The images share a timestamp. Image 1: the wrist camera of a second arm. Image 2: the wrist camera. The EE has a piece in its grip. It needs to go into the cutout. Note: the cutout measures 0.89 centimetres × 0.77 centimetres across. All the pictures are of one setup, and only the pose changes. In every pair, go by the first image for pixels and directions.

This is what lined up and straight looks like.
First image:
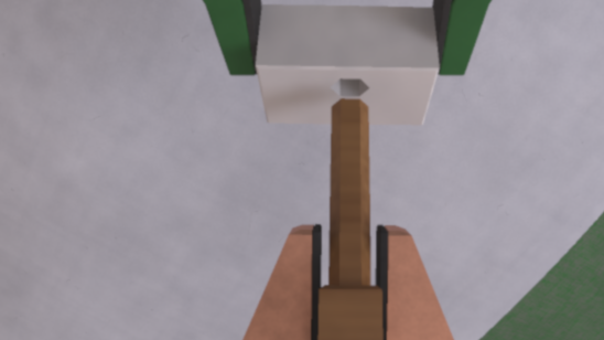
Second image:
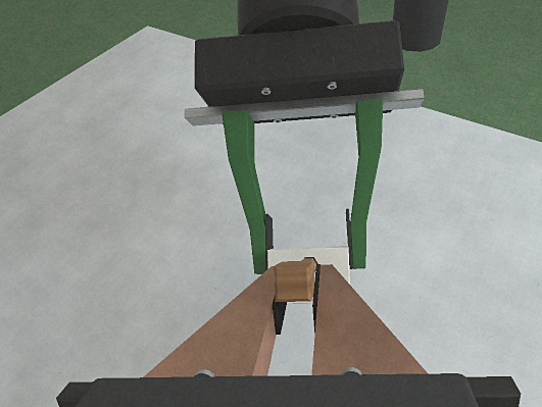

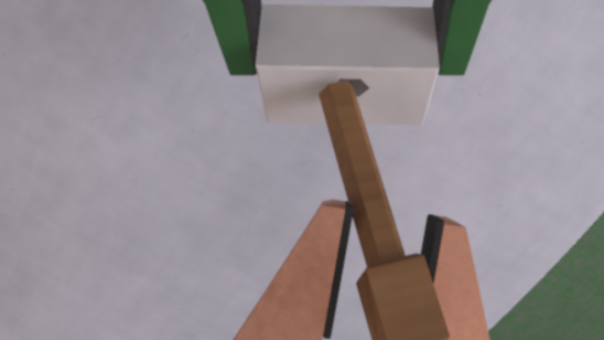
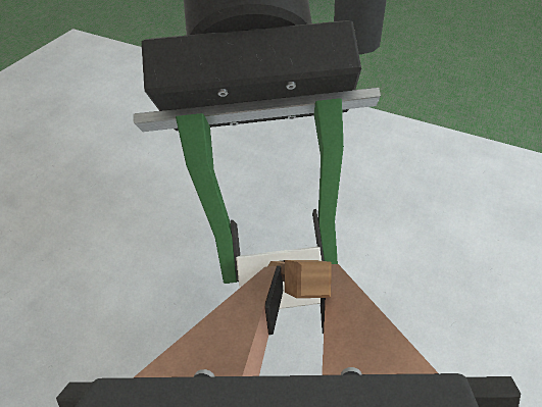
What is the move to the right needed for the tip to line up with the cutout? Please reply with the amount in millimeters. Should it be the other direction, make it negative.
3.1

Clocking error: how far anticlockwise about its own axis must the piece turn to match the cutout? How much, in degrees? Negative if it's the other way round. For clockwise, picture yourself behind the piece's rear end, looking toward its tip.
8

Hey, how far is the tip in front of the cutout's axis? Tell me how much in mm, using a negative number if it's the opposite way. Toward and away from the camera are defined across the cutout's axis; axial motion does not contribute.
0.6

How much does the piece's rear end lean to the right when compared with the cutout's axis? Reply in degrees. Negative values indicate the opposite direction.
15
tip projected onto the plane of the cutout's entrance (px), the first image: (336, 86)
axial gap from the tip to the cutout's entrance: 1.2 mm

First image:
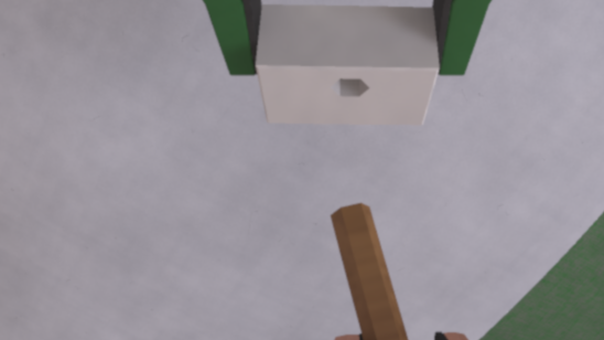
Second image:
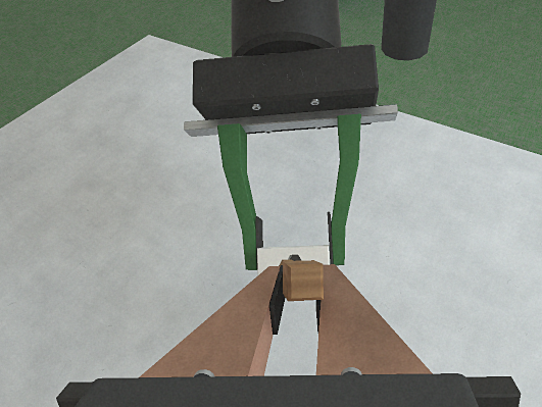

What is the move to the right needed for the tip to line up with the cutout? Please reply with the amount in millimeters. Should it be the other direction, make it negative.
0.0

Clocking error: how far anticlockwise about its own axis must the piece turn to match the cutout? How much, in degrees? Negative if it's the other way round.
1

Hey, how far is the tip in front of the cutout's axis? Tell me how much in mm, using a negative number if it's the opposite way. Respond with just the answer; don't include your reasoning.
-0.1

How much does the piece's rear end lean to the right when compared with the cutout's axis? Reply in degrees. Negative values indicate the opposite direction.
14
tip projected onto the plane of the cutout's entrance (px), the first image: (350, 87)
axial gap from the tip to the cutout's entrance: 28.8 mm

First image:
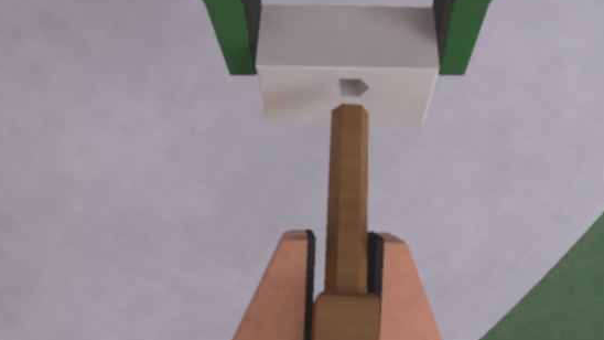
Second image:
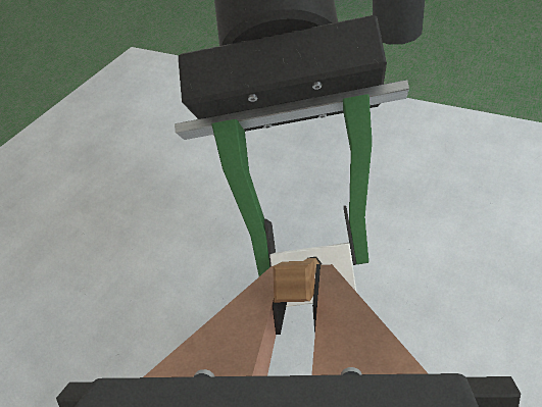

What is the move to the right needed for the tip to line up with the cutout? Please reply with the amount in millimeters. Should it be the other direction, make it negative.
0.0

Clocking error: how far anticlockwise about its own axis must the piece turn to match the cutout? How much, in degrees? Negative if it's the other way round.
6

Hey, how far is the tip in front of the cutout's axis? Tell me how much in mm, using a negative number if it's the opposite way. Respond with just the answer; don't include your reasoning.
0.2

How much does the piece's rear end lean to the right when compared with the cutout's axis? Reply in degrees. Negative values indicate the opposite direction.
-1
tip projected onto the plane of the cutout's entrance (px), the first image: (350, 87)
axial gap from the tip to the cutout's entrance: 6.2 mm
